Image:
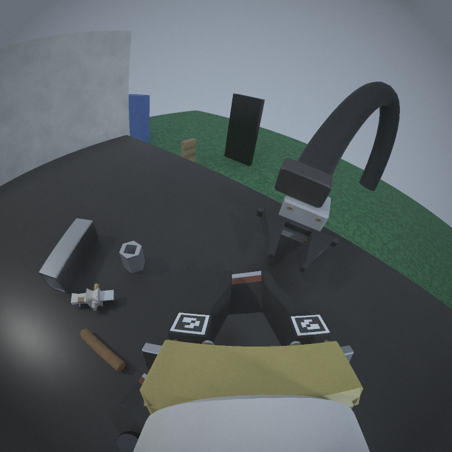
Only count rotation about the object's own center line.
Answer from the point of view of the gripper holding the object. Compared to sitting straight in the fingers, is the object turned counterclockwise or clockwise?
counterclockwise
